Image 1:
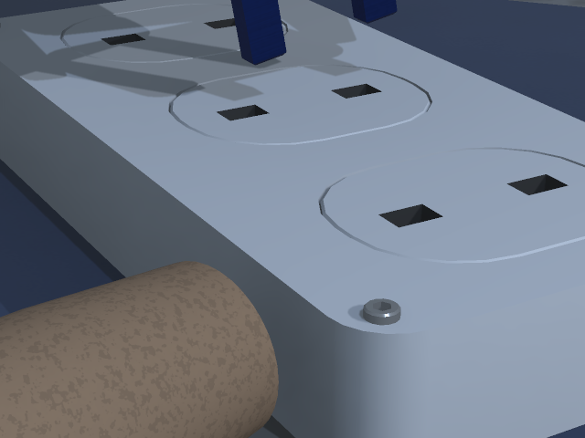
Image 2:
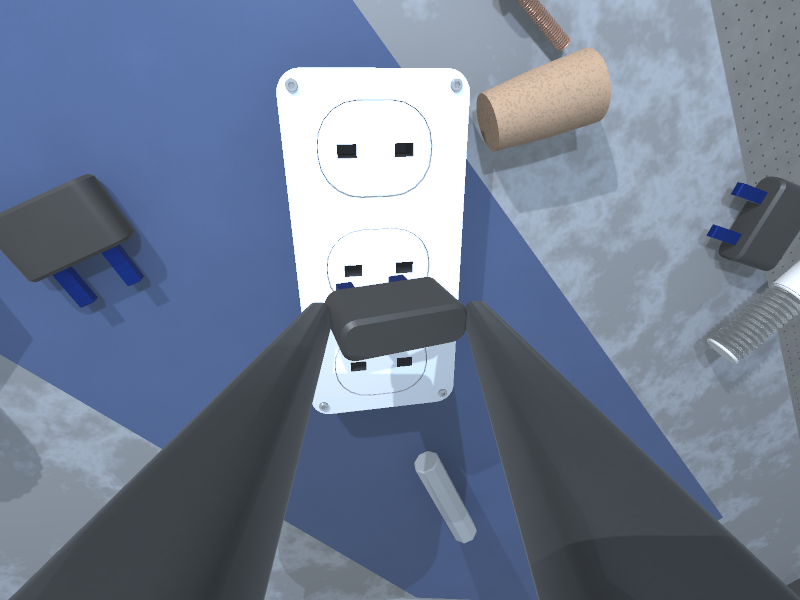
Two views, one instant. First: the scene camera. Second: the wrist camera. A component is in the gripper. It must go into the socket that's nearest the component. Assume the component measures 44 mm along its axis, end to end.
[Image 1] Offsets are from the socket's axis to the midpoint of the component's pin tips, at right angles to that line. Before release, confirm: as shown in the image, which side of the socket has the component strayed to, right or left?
Right

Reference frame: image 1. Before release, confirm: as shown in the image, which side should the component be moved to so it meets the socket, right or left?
Left

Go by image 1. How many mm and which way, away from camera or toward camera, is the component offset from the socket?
4.3 mm away from the camera.

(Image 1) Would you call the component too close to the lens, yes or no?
No

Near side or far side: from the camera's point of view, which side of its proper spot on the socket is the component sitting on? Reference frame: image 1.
Far side

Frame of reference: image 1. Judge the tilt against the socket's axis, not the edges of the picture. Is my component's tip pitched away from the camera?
Yes.

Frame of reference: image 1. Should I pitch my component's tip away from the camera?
No.

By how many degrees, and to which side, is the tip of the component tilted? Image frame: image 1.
9.0° to the right

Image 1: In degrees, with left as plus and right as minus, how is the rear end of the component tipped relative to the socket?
+9.0°
